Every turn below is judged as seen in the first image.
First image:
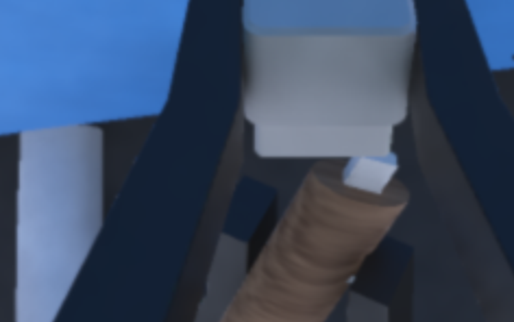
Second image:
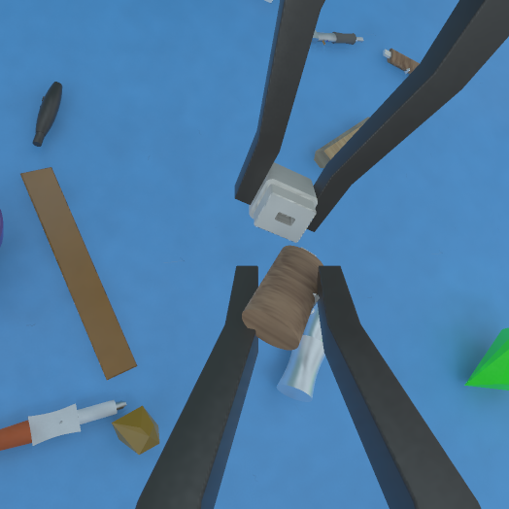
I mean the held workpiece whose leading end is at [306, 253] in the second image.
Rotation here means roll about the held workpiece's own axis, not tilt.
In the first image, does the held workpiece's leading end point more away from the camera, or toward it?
Toward
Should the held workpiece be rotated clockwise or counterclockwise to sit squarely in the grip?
Clockwise
